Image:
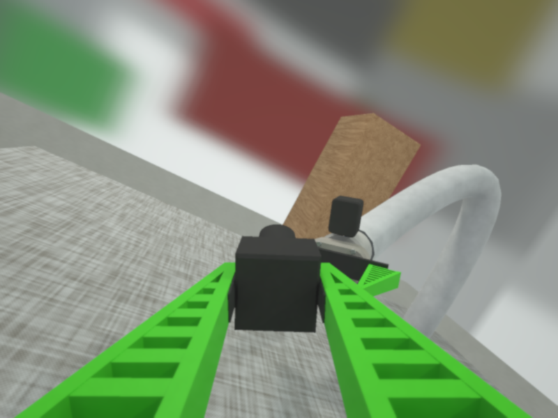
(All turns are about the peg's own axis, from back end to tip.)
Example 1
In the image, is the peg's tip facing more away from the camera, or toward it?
away
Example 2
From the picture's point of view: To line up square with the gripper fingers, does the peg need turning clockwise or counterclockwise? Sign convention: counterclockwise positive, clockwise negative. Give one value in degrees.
2
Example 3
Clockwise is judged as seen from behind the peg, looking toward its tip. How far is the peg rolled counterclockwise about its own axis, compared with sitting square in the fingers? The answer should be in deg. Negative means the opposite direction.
-2
